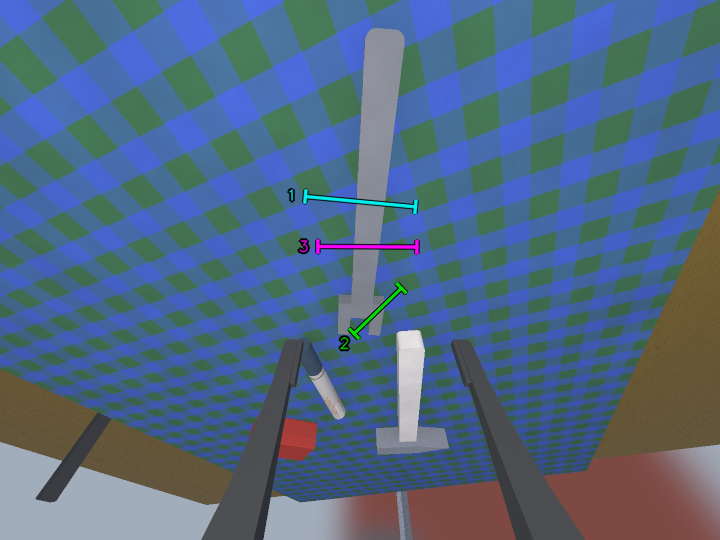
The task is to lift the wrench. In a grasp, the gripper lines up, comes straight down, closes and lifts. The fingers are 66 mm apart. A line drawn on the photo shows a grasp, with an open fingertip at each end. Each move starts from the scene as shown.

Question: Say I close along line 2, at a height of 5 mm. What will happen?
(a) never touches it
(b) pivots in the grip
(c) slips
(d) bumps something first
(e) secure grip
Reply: b

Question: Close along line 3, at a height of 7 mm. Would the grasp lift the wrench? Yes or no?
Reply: Yes
